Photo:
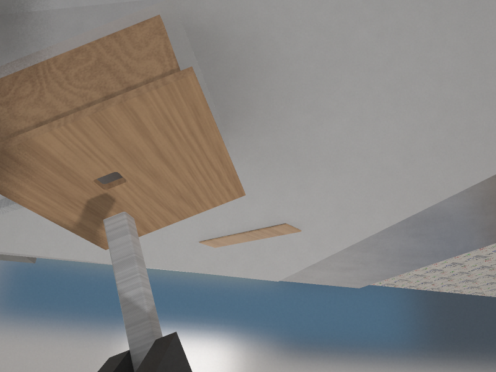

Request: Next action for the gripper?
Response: It's lined up and straight, so push it straight in.
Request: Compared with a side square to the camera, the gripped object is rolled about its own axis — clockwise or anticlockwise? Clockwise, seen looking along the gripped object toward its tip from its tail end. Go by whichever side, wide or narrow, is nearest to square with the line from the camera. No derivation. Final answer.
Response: Anticlockwise
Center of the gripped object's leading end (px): [119, 219]
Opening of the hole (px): [110, 182]
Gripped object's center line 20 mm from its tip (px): [132, 278]
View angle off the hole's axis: 58.1°
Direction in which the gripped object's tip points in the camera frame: [-0.33, -0.85, 0.42]
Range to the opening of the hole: 13.7 cm
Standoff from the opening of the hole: 14.1 mm
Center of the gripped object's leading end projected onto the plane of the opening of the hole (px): [110, 182]
